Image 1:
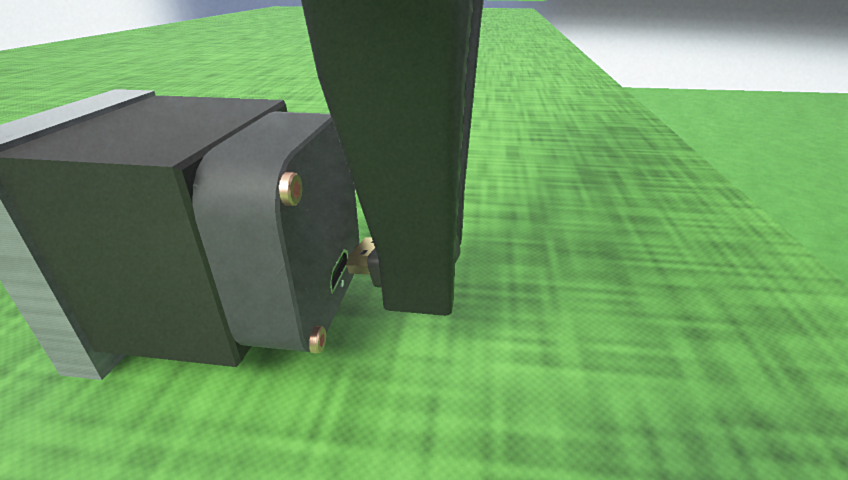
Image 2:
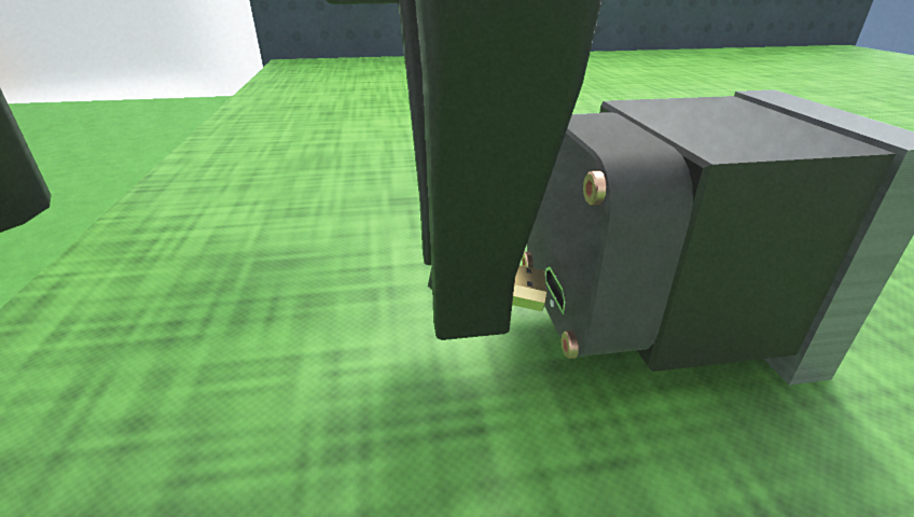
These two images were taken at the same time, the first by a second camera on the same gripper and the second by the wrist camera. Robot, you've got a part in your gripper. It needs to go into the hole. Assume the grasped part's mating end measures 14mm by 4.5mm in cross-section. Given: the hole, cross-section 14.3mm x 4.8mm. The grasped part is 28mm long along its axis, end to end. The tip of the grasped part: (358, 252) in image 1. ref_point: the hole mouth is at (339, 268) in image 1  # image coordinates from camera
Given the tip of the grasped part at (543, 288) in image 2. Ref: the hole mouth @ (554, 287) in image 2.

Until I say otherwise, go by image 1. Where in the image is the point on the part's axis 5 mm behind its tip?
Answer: (373, 253)

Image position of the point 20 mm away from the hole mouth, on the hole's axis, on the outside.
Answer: (409, 274)

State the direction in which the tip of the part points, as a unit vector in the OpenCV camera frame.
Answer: [-0.91, -0.02, 0.41]

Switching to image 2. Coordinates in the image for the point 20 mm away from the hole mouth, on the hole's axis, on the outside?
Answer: (480, 293)

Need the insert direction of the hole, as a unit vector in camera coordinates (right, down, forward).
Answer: [0.99, -0.08, 0.13]

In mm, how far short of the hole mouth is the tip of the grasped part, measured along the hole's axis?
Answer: 5 mm

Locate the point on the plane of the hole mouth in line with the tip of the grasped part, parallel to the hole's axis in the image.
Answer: (561, 286)

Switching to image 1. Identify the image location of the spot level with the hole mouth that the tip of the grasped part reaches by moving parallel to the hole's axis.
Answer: (342, 251)

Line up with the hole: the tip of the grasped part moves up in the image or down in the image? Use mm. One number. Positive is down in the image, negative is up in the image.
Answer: 5

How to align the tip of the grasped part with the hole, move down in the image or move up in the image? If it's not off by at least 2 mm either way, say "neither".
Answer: down

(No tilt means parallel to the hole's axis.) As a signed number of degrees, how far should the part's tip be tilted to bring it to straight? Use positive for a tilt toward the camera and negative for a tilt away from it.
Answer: +18°

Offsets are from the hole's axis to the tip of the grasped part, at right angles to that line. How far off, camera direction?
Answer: 2 mm too far from the camera.
